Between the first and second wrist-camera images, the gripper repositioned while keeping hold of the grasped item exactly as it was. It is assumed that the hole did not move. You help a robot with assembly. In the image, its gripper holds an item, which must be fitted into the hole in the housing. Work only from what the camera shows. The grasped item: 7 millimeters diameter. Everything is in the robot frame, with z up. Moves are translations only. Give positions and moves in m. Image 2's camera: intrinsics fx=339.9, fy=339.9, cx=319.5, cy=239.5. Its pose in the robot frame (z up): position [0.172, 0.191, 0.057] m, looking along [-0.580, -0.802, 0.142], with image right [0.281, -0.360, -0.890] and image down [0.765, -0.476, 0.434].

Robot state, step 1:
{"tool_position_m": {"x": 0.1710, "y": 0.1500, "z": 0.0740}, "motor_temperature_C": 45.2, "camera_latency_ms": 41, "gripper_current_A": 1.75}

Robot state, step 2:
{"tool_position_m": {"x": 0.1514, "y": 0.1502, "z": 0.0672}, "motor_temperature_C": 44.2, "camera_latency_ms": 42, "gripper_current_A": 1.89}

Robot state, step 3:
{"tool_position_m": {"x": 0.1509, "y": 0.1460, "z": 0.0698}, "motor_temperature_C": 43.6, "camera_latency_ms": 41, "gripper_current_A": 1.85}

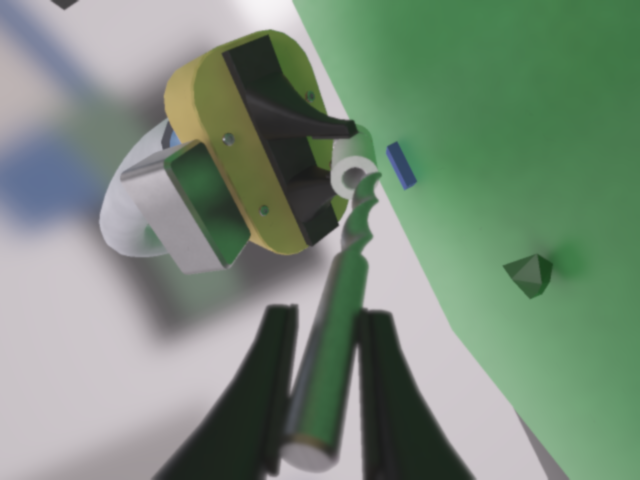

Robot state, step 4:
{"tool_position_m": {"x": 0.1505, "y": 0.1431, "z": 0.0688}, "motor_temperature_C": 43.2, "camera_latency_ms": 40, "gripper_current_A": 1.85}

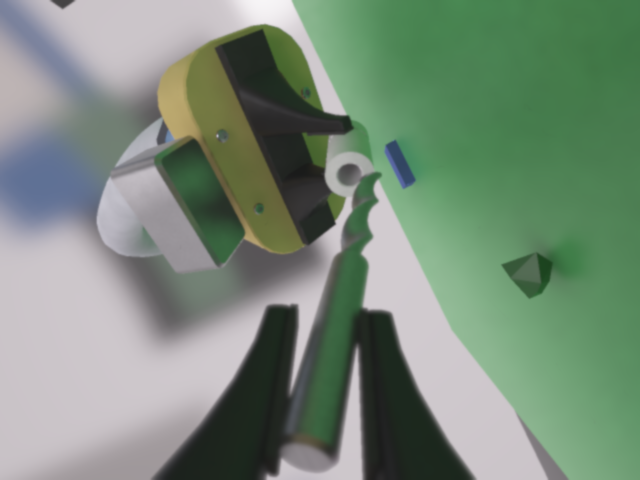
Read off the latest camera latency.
40 ms
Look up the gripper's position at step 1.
{"x": 0.1710, "y": 0.1500, "z": 0.0740}
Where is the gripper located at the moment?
{"x": 0.1505, "y": 0.1431, "z": 0.0688}
